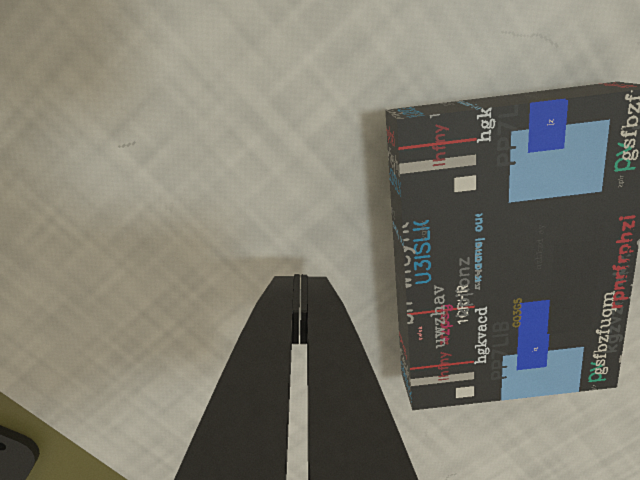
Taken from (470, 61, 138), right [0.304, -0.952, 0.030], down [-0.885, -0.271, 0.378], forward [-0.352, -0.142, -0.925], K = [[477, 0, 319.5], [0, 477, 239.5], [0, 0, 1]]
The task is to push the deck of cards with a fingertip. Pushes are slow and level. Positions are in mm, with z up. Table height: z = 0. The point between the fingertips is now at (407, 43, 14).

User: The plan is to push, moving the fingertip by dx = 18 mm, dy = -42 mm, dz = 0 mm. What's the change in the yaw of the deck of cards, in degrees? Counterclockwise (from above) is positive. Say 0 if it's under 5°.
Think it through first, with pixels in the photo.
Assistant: The push goes from (300, 289) to (456, 272).
In the photo, it goes mostly right.
The center of mass is at (508, 256). Projected to the push's height, it's at (514, 263).
The push's line passes through the center of mass.
Pushing right, through the center of mass, slides it with almost no turn.
Answer: 0
